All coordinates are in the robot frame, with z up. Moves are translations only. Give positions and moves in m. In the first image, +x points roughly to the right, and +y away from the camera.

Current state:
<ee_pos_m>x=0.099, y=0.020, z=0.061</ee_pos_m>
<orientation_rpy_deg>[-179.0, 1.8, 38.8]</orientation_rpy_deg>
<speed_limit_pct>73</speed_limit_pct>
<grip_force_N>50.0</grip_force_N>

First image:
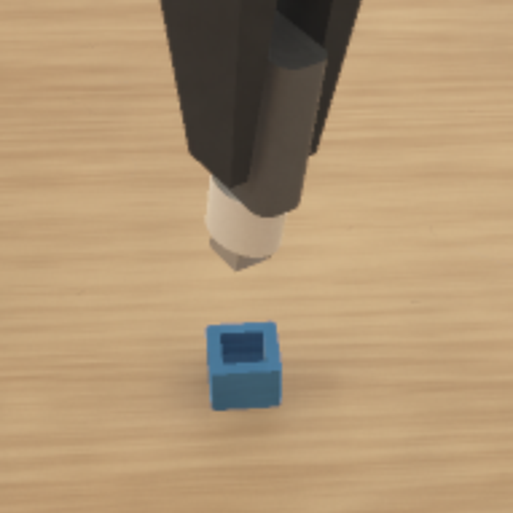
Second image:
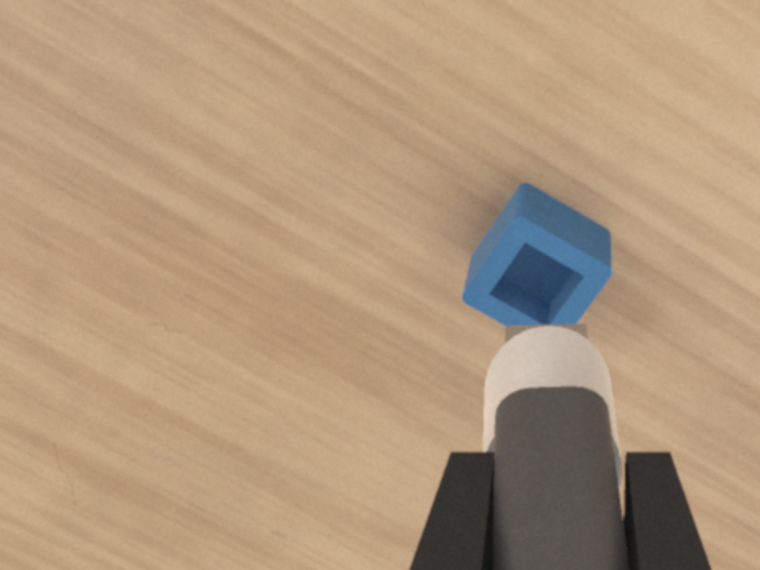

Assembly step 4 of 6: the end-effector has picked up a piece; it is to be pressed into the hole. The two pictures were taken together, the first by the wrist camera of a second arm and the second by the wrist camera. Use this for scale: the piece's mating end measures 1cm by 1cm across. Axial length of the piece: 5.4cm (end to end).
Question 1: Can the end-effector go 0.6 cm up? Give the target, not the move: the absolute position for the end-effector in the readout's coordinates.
x=0.099, y=0.020, z=0.067
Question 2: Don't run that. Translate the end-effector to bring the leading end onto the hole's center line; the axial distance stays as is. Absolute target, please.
x=0.100, y=0.015, z=0.061
